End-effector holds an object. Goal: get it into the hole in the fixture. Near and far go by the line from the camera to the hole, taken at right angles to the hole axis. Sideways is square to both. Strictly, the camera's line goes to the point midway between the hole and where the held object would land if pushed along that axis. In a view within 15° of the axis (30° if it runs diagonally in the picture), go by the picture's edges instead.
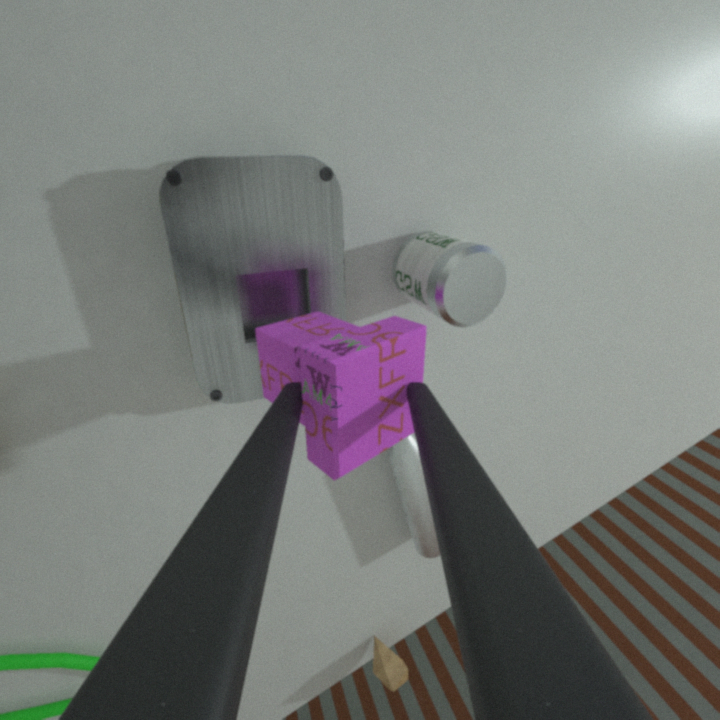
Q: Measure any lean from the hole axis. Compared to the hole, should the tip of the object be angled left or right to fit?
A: Right.
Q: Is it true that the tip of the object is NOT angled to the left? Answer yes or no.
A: no
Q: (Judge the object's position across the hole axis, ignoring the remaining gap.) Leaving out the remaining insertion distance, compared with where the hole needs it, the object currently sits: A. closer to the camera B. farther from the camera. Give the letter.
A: B
